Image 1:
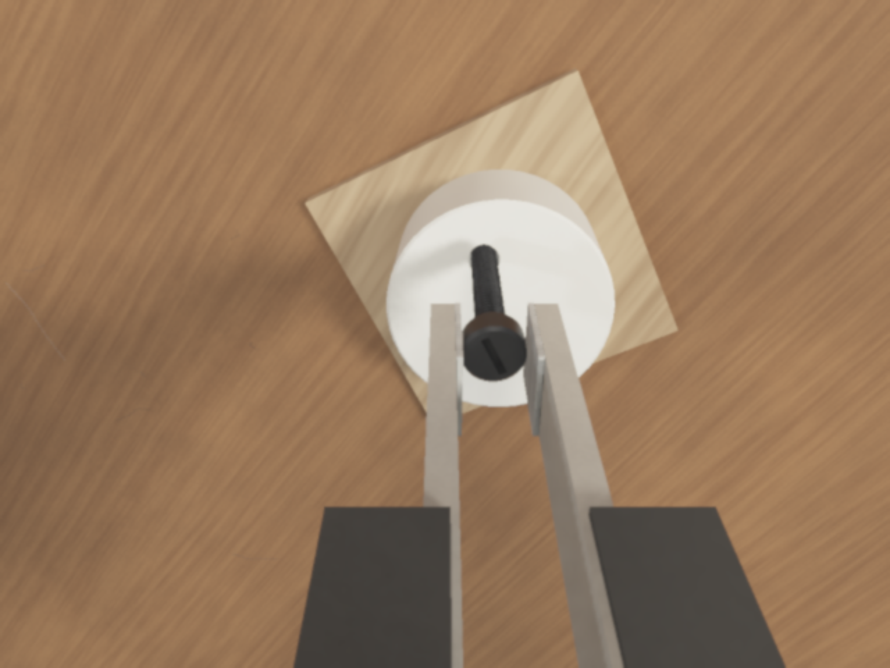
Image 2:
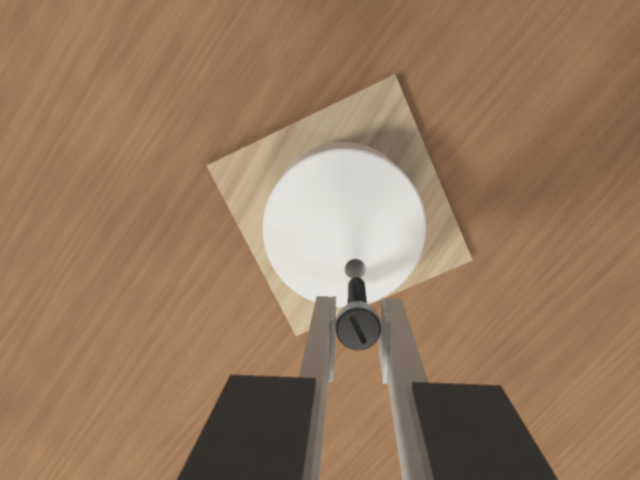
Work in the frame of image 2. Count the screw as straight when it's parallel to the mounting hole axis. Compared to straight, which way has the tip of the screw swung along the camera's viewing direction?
Away from the camera

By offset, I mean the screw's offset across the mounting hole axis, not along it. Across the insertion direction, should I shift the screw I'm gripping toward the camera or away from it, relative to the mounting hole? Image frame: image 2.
I should shift it toward the camera.

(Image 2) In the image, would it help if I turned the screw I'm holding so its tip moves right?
No
